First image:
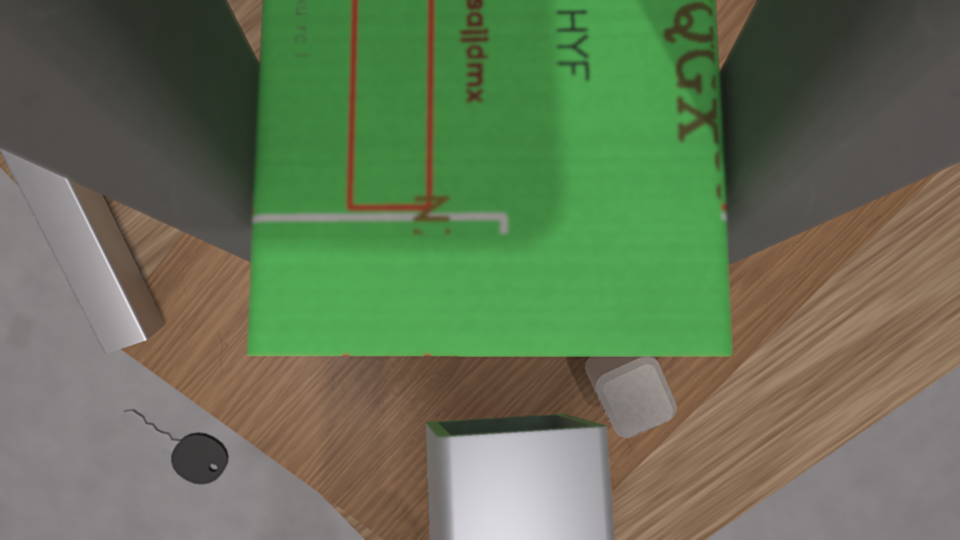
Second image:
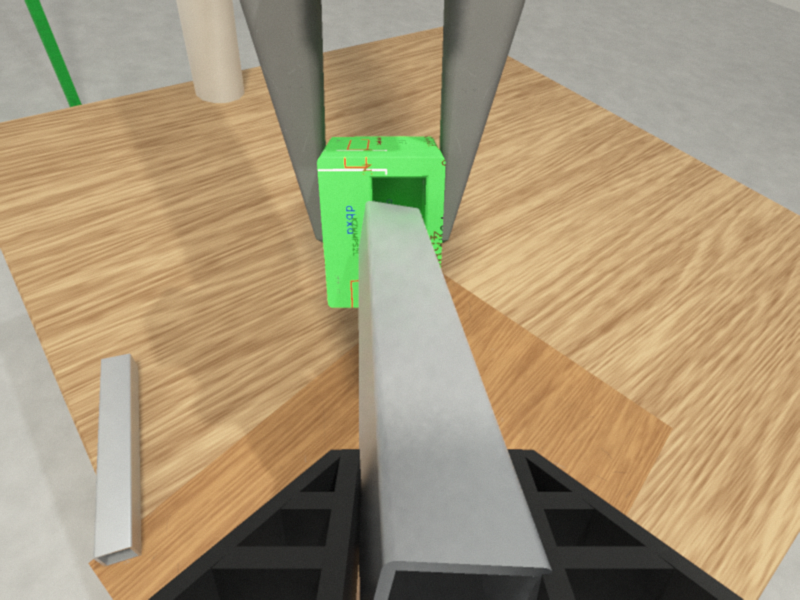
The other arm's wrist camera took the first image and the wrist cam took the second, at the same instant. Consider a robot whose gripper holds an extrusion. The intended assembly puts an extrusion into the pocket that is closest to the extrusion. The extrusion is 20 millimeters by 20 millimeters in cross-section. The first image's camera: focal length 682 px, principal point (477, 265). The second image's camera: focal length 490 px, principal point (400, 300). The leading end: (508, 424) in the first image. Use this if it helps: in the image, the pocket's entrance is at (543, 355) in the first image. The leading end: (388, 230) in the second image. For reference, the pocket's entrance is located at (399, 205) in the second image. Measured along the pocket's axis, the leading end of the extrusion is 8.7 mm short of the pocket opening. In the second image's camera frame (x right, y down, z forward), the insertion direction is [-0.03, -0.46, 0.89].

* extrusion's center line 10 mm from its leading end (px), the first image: (513, 505)
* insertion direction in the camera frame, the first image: [0.00, -0.99, 0.13]
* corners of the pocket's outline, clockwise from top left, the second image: (371, 178), (426, 177), (425, 230), (372, 230)
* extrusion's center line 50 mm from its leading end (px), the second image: (398, 291)
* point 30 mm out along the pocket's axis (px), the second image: (401, 231)
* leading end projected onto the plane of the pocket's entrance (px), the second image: (388, 223)
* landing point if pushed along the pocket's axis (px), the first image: (508, 355)
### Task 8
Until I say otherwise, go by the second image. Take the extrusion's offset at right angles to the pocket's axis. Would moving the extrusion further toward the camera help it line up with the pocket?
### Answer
Yes
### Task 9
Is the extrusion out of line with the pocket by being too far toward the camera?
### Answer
No
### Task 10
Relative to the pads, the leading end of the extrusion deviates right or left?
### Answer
left
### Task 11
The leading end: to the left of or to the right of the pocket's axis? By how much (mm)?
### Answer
left, 4.4 mm
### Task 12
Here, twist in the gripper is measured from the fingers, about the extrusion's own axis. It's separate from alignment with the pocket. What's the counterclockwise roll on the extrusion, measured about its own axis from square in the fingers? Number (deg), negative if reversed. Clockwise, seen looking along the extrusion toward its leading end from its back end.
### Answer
-10
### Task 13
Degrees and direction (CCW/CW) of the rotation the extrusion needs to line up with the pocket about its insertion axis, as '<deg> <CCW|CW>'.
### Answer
10 CCW
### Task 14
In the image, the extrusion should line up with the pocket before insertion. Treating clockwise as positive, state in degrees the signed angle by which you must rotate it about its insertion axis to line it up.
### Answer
-10°
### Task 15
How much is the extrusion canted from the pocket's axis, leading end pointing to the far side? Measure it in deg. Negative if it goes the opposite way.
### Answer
0
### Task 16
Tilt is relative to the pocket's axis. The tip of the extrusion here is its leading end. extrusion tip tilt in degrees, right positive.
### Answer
-3
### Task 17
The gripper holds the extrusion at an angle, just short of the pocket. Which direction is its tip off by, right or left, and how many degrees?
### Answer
Left, 3 degrees
